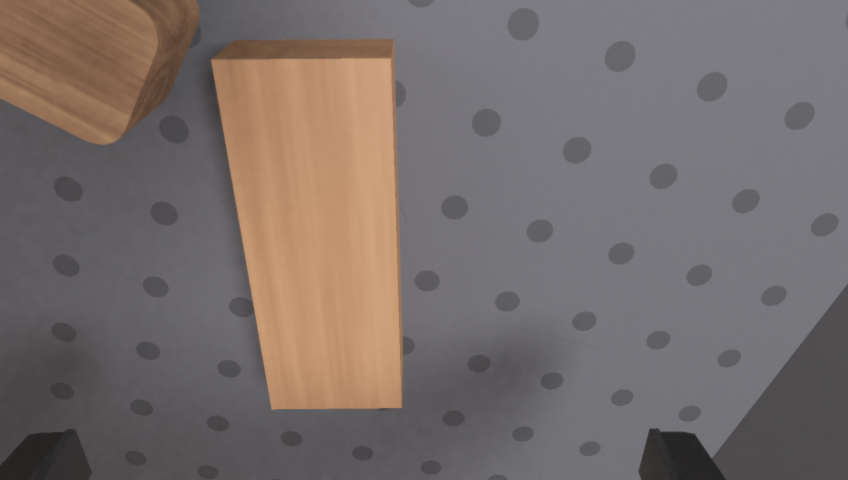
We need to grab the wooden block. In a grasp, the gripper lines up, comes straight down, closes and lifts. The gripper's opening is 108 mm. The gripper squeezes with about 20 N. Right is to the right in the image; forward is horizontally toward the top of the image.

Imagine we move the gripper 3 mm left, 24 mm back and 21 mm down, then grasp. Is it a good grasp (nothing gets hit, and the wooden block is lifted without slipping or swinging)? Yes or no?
No
